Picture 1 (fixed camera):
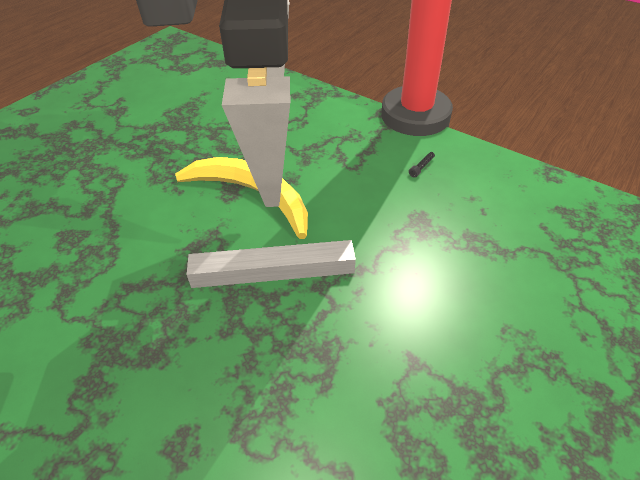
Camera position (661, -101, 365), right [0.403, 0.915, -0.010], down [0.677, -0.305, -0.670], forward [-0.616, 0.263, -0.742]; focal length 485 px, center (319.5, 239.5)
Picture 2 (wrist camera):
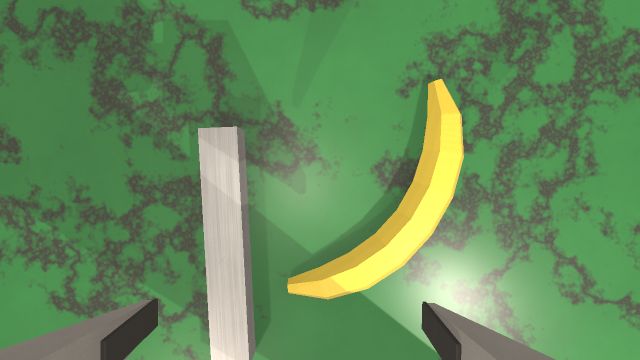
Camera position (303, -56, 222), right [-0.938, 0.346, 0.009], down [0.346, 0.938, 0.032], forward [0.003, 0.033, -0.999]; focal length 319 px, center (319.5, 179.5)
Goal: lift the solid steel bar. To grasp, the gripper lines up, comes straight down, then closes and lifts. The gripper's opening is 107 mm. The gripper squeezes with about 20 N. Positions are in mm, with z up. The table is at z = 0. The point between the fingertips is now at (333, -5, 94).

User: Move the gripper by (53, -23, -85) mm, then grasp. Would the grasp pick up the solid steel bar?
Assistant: Yes.
